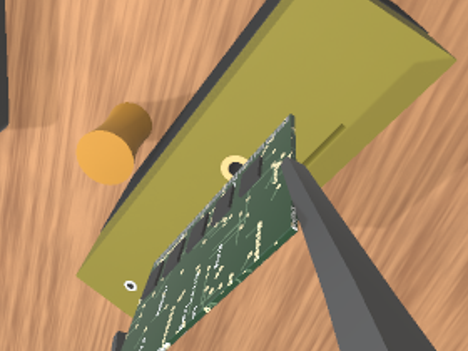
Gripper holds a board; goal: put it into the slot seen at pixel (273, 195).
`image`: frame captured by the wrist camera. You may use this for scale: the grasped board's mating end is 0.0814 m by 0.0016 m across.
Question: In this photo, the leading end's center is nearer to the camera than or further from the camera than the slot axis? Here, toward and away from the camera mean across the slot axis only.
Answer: Nearer
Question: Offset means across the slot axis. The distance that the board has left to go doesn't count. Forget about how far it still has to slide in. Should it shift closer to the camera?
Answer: No
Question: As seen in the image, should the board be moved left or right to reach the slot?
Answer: Right
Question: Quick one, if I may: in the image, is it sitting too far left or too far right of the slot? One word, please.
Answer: left
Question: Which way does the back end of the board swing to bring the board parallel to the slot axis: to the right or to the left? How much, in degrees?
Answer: 0°
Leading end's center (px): [216, 197]
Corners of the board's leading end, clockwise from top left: [286, 117], [290, 120], [160, 261], [156, 259]
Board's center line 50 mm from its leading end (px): [187, 313]
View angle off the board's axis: 35°
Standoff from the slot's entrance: 30.4 mm
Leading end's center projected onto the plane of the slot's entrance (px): [227, 154]
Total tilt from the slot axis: 0°
